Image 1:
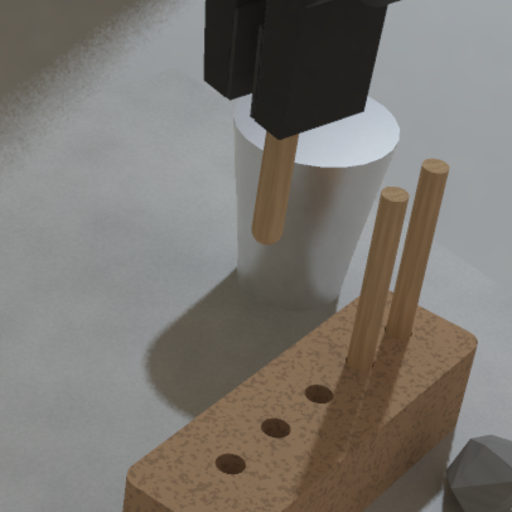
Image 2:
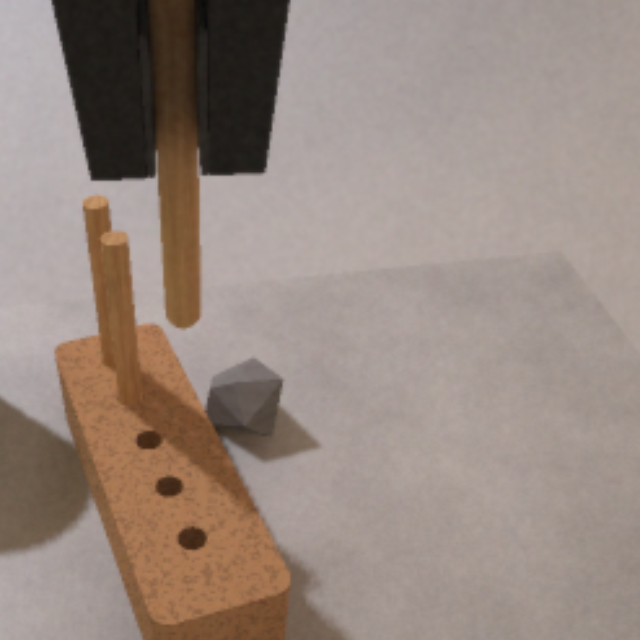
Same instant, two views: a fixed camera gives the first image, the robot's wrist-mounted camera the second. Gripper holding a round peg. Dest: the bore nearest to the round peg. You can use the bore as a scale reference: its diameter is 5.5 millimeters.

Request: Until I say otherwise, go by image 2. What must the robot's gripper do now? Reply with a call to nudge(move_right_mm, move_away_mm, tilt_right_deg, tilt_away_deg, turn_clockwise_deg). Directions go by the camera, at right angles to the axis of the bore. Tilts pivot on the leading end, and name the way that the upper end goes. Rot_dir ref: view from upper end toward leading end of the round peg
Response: nudge(0.0, 0.2, 0, 0, 0)
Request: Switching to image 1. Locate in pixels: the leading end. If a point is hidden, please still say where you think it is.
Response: (265, 241)
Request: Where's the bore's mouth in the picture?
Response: (230, 463)
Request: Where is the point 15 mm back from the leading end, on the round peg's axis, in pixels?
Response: (277, 163)
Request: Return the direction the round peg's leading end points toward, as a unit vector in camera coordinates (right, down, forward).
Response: [-0.06, 0.80, 0.60]
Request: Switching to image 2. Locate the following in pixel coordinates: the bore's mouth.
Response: (192, 538)
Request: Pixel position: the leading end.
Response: (183, 324)
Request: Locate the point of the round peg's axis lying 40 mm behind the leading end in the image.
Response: (172, 24)
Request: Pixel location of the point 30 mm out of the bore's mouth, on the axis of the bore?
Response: (187, 419)
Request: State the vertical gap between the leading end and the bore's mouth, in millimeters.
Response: 48.6 mm
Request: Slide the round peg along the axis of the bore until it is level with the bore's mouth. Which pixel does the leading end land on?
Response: (192, 539)
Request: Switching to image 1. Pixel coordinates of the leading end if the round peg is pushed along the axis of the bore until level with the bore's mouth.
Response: (229, 464)
